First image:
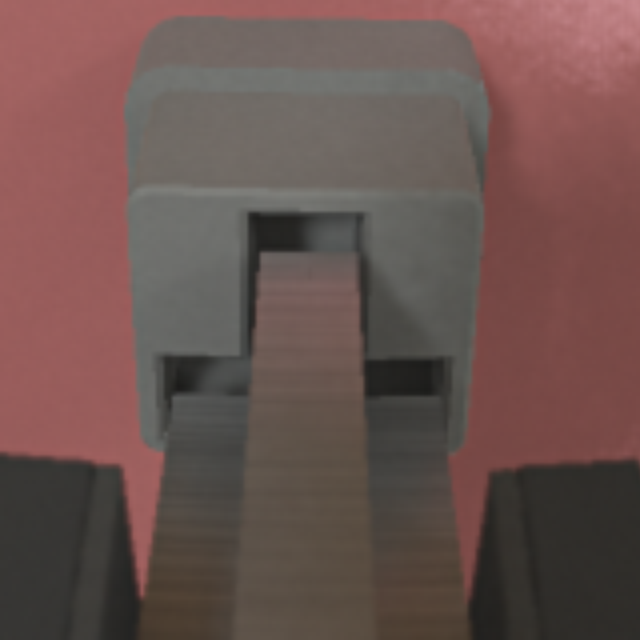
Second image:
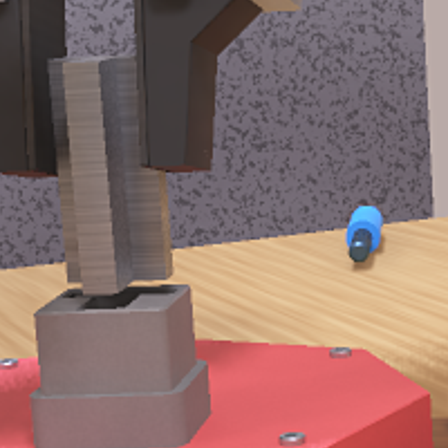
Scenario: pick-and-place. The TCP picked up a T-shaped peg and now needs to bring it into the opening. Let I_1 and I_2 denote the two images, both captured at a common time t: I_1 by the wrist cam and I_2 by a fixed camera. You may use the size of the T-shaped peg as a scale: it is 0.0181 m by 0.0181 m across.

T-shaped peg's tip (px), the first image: (307, 362)
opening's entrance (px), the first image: (303, 336)
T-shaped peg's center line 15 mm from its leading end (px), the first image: (305, 511)
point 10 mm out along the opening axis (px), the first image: (302, 427)
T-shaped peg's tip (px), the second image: (112, 284)
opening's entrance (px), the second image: (114, 297)
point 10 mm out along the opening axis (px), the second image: (109, 242)
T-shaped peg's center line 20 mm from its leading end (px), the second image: (103, 174)
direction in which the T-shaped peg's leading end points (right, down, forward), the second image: [0.04, 0.98, 0.19]
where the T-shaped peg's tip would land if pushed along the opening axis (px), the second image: (113, 297)
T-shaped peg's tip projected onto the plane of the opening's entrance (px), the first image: (307, 342)
